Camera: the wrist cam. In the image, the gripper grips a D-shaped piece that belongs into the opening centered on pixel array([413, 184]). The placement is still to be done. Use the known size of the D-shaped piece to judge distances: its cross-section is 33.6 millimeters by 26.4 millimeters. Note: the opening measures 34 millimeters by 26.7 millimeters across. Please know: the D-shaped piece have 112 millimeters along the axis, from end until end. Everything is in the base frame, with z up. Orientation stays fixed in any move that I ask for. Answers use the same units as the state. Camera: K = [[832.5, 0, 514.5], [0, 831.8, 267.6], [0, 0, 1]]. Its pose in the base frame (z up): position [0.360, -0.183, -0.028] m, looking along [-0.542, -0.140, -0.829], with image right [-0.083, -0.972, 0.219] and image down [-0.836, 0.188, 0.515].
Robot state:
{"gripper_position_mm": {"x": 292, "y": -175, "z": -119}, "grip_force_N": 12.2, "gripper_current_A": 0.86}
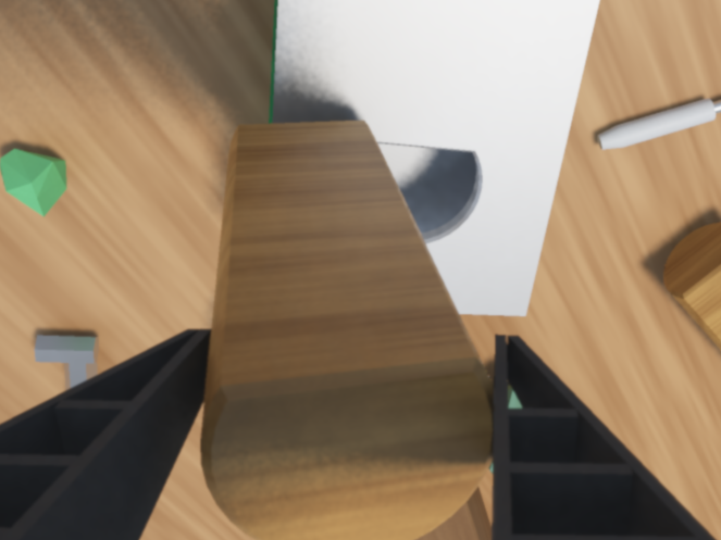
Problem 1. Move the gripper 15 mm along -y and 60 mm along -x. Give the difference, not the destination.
{"x": -60, "y": -15, "z": 0}
